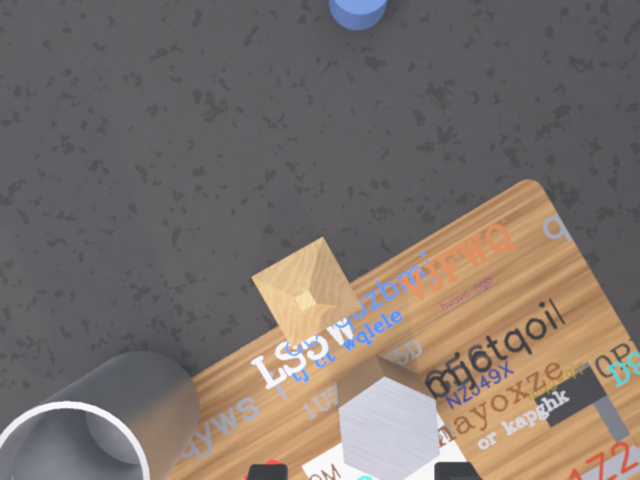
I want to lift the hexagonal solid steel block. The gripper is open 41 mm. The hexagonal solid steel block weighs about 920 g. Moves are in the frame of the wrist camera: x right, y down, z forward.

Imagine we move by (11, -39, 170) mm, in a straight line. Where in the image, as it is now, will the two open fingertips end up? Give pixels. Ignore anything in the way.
(323, 283) and (384, 282)

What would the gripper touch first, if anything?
The pyramid
